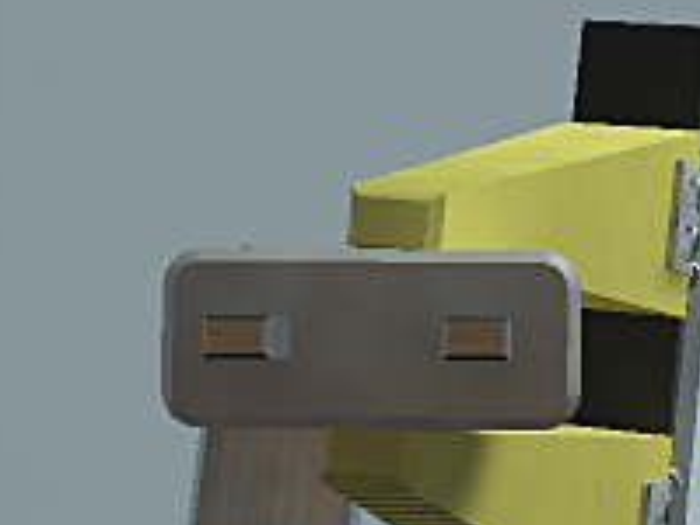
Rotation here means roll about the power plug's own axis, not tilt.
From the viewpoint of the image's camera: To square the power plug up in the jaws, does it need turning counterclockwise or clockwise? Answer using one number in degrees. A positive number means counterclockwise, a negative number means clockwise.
-6
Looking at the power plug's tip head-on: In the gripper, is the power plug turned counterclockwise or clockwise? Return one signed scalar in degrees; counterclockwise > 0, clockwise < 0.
+6
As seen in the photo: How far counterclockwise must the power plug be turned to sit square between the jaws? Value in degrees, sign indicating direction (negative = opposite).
-6
